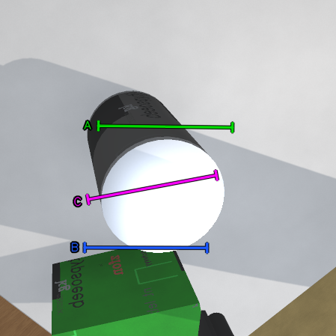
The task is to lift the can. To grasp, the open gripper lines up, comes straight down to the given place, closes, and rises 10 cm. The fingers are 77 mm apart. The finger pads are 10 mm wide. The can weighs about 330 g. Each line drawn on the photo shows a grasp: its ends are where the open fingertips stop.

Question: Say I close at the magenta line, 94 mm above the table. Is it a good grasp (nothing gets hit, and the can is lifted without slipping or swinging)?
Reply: Yes.
